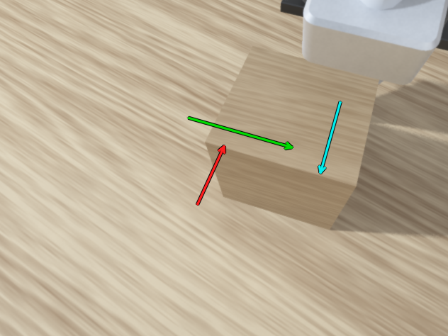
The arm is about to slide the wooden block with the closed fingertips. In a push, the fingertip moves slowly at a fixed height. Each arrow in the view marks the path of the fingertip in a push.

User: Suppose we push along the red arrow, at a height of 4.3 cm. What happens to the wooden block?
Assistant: It slides, and turns clockwise by about 15° (seen from above).

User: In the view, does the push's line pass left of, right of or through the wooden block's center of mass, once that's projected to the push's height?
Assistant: Left of it

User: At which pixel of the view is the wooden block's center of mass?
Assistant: [293, 143]
